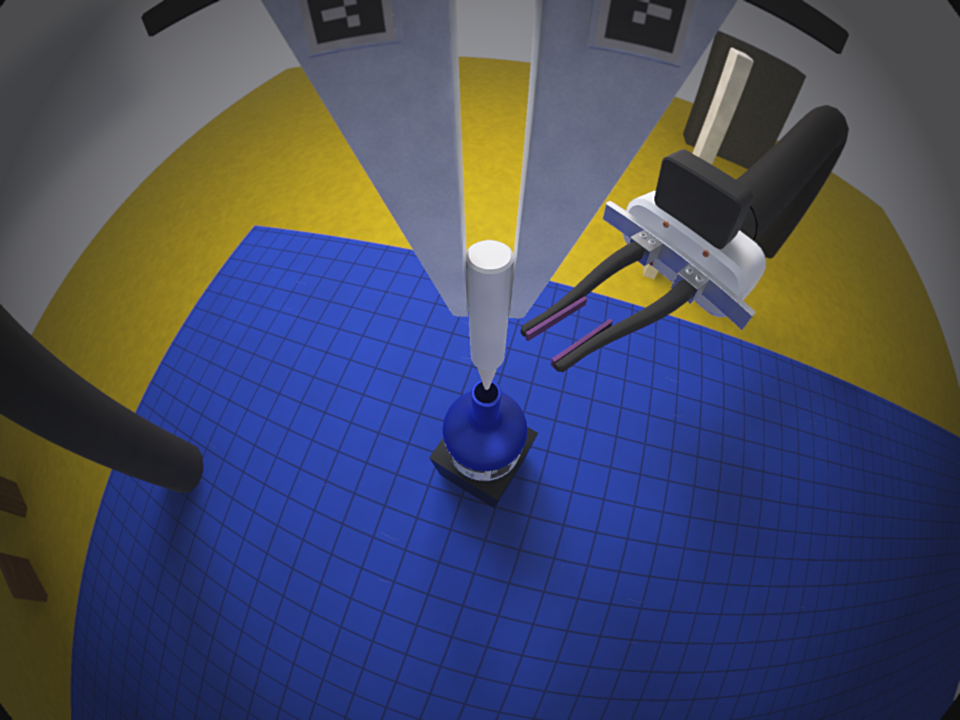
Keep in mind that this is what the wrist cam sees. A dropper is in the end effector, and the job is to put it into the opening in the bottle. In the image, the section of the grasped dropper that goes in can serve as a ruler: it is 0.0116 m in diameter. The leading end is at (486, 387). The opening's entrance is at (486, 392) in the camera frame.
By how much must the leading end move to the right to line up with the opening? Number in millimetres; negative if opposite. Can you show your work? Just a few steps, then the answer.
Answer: Leading end at (486, 387), opening at (486, 392)
Gap along the axis ≈ 0.2 mm
Pushed straight in, it lands at (486, 387)
Its miss has a component of 0.4 px to the right
Scale that way ≈ 2.0 px/mm
Offset = 0.4 / 2.0 = 0.2 mm
So: -0.2

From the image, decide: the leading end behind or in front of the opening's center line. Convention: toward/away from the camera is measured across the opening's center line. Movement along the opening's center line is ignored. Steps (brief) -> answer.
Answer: Leading end at (486, 387), opening at (486, 392)
Gap along the axis ≈ 0.2 mm
Pushed straight in, it lands at (486, 387)
Its miss has a component of 4.6 px away from the viewer
Scale that way ≈ 1.84 px/mm
Offset = 4.6 / 1.84 = 2.5 mm
So: behind

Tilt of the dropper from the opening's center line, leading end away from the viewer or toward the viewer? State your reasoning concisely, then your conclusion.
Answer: Leading end at (486, 387)
50 mm back along its center line: (488, 330)
If it were straight, that would be at (488, 335)
The difference has a component of 4.4 px away from the viewer
At about 2.23 px/mm, that's 4.4 / 2.23 = 2.0 mm
Its top leans asin(2.0 / 50) = 2° that way, so its leading end points toward the viewer
So: toward
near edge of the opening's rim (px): (485, 403)
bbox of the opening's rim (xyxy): [474, 381, 498, 403]
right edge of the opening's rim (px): (498, 392)
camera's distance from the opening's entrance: 18.3 cm
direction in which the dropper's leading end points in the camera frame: [0.01, 0.51, 0.86]
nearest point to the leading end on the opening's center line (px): (486, 392)
